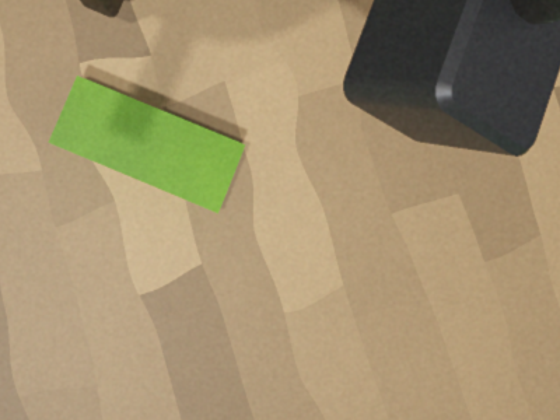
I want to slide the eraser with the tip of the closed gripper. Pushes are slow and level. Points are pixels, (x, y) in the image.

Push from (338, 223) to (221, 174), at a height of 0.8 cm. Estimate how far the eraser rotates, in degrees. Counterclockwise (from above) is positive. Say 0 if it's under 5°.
0
